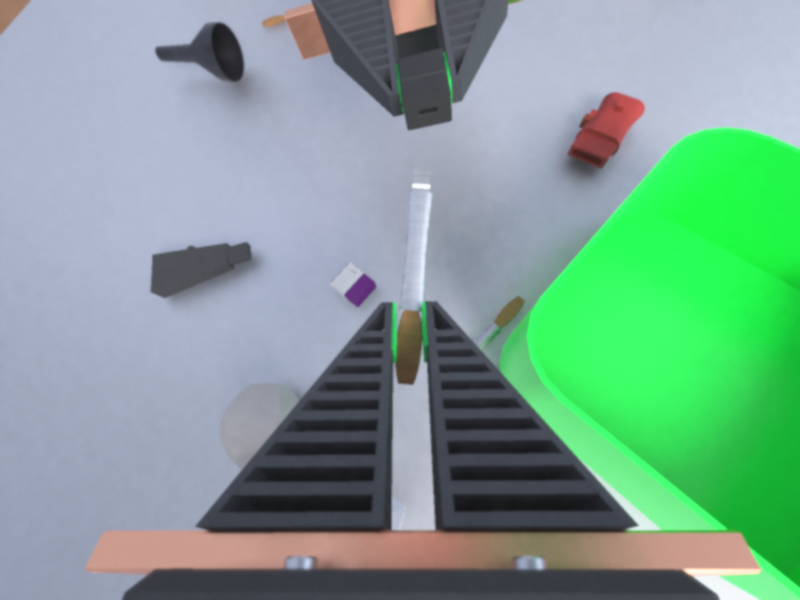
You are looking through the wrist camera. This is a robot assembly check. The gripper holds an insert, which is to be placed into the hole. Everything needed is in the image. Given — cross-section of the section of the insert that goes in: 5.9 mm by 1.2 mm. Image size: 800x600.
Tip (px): (422, 169)
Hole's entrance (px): (427, 111)
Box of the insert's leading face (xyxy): [413, 167, 431, 170]
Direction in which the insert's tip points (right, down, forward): [0.08, -0.99, 0.11]
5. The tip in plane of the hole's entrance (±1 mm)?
No
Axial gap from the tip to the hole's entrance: 26.0 mm
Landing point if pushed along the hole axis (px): (415, 116)
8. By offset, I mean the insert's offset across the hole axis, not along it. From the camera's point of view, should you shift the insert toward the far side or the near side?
The near side
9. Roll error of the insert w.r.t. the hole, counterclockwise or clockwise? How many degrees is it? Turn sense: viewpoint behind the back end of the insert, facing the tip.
10 degrees clockwise
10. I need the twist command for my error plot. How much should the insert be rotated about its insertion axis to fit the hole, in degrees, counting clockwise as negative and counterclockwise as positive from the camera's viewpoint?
10°
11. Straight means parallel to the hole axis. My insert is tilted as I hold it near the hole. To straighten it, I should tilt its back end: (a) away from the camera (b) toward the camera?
b
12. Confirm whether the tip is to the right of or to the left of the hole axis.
Left
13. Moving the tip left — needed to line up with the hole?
No
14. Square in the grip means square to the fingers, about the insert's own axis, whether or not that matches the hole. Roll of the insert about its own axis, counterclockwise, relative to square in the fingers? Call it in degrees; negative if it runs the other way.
0
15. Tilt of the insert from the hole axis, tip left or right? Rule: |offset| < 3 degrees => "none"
Right
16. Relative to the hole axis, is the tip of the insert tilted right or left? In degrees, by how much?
11 degrees right
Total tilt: 18 degrees
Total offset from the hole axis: 4.8 mm
